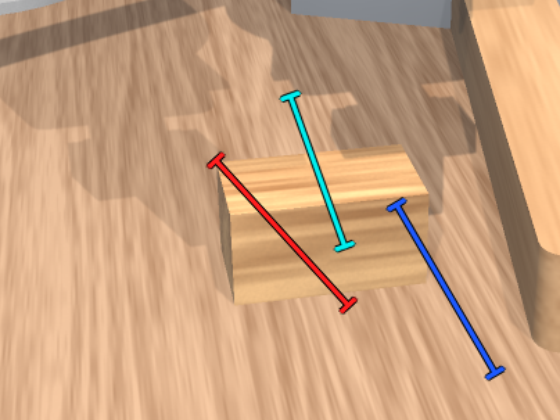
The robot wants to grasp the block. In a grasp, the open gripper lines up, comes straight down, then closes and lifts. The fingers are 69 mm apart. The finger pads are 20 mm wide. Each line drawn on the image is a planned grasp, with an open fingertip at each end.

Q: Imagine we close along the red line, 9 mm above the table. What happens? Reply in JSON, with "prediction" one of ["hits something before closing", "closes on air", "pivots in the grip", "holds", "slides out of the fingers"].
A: {"prediction": "holds"}
